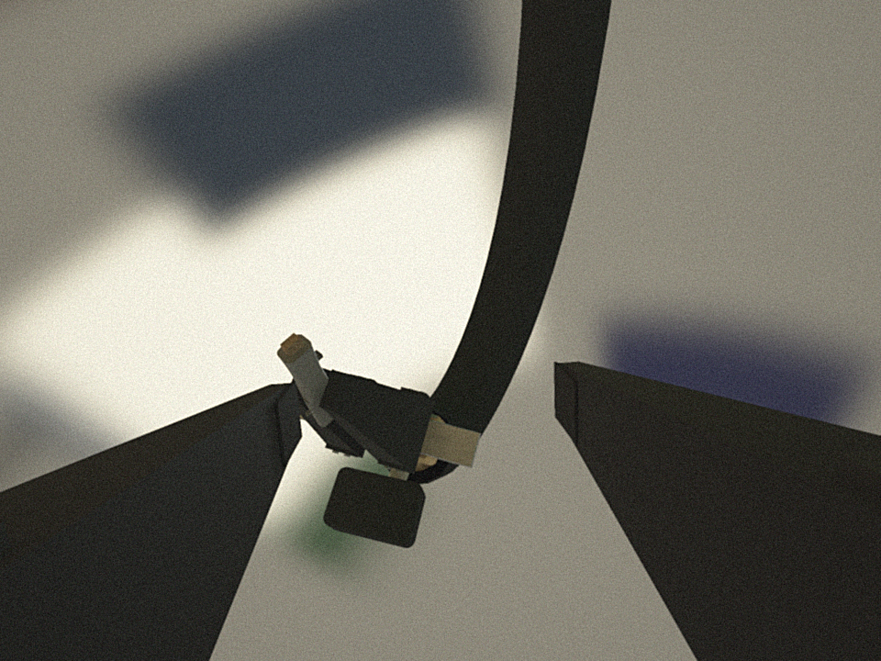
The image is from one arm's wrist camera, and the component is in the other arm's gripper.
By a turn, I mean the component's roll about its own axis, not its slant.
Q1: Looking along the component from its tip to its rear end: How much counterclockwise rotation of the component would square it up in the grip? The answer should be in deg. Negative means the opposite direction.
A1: 22

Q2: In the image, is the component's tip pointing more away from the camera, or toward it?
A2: Toward

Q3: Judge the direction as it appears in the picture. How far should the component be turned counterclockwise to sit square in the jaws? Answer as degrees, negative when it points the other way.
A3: 22

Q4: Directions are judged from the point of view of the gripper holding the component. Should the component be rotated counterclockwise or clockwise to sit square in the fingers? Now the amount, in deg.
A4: Clockwise, 22°
